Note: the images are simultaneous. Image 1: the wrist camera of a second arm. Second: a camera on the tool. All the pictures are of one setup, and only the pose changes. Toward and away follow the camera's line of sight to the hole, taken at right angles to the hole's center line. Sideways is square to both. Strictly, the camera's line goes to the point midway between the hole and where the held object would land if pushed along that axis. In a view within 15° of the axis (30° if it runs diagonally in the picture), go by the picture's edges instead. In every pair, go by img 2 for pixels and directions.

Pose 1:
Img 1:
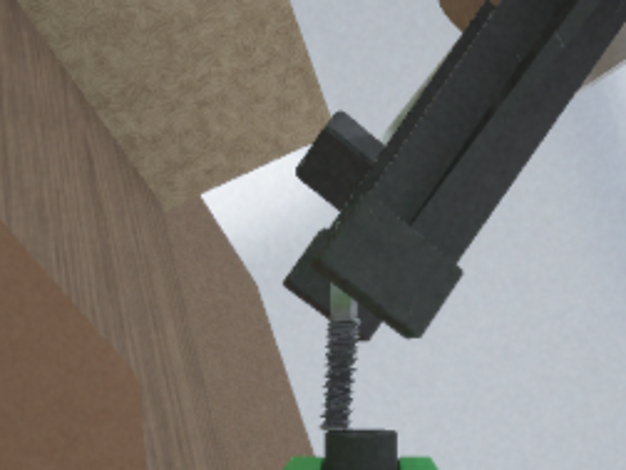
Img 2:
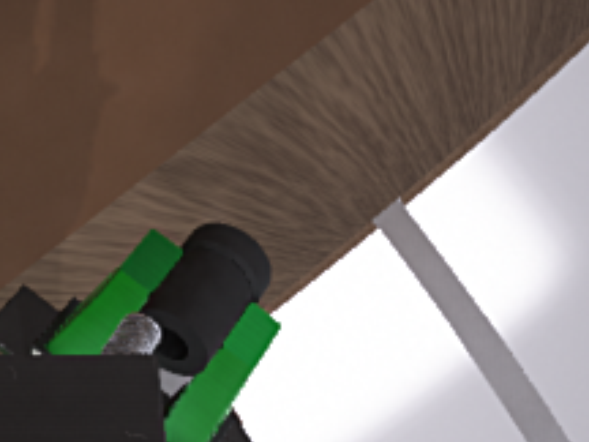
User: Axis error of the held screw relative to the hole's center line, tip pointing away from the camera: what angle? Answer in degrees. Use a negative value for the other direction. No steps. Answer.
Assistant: 3

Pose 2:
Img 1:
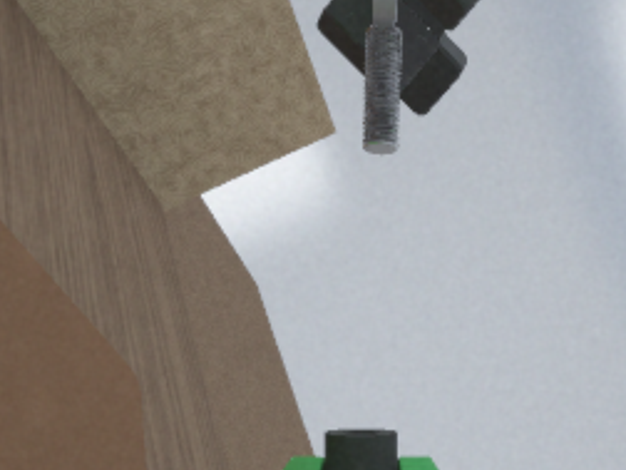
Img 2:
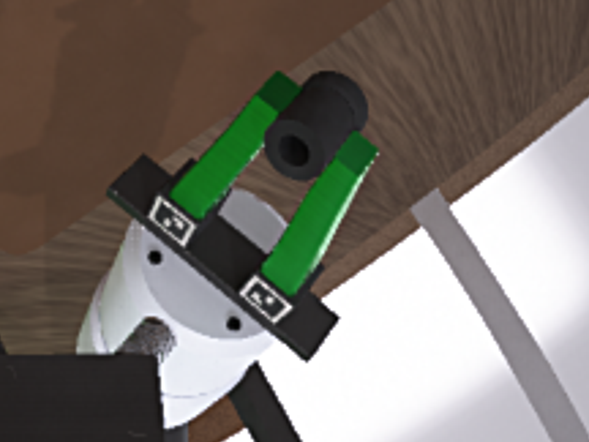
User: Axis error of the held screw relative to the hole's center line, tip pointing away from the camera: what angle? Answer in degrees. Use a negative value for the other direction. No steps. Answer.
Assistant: 1

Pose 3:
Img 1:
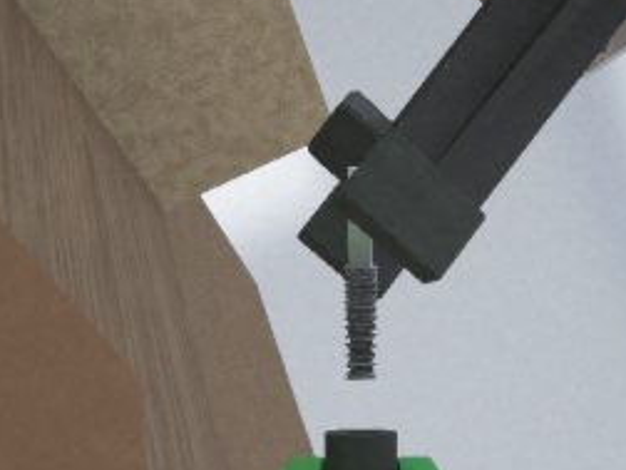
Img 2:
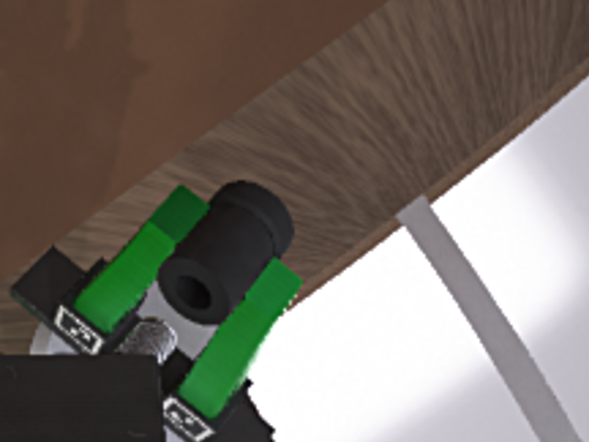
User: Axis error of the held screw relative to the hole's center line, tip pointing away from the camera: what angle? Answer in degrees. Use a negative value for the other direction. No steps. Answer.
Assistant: 0

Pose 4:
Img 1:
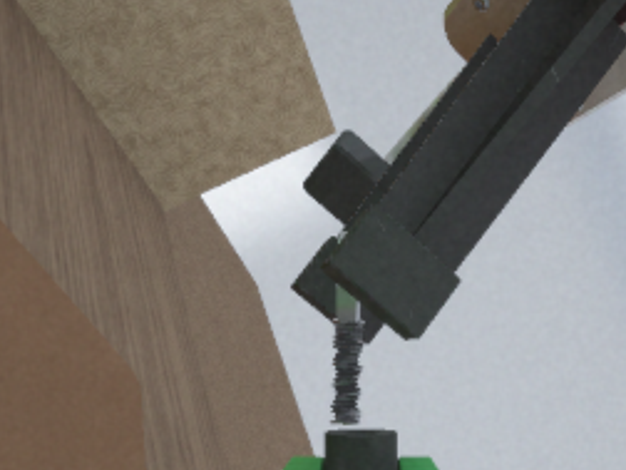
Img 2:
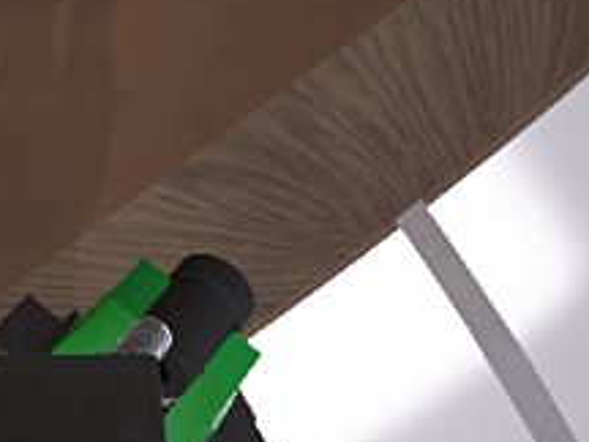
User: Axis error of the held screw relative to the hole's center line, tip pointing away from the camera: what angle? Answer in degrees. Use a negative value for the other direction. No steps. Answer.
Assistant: 2

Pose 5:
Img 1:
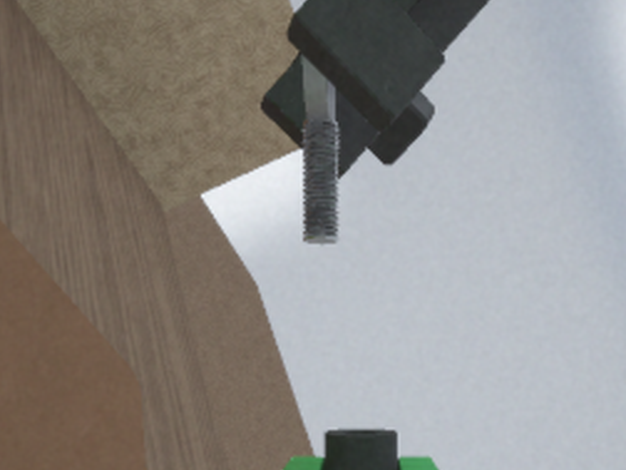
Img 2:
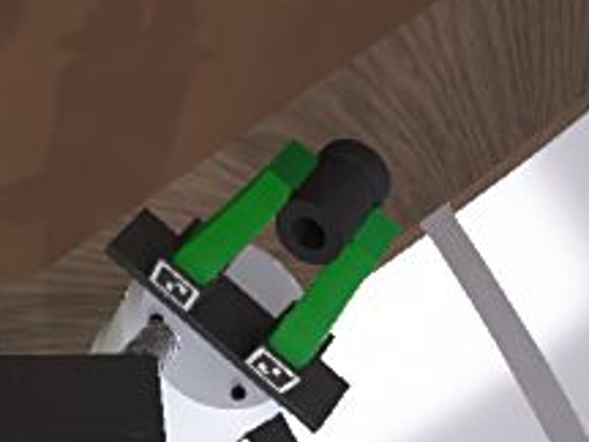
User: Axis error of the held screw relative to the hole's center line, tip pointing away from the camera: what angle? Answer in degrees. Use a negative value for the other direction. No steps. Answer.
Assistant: 0
